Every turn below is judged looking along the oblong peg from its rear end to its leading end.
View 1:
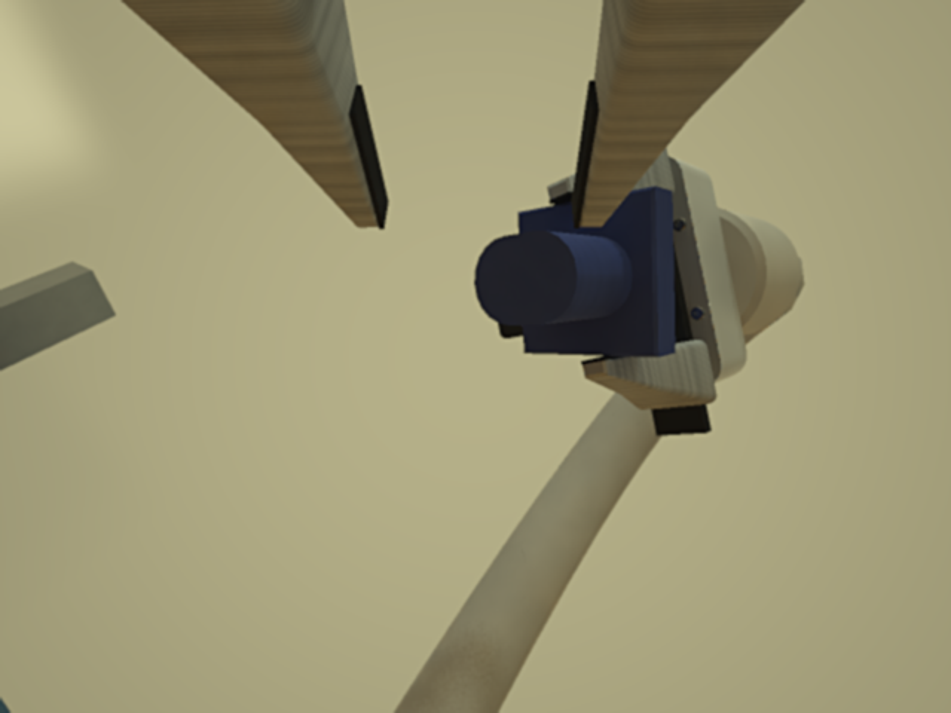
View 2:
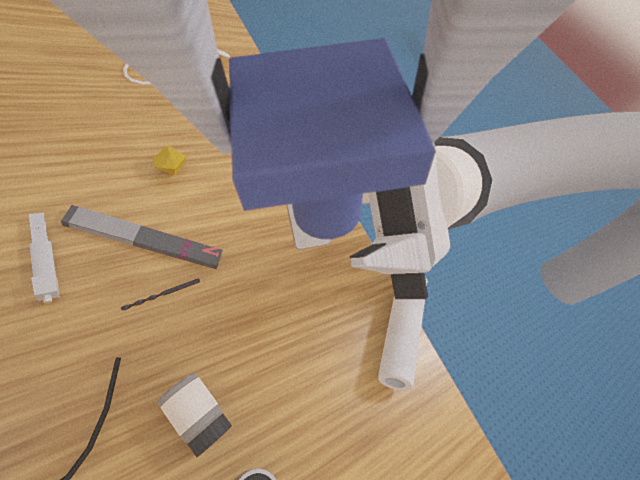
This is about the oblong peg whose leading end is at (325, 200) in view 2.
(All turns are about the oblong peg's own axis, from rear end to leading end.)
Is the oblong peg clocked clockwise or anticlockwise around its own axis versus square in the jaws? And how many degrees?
anticlockwise, 10 degrees

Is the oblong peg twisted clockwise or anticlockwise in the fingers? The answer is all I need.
anticlockwise
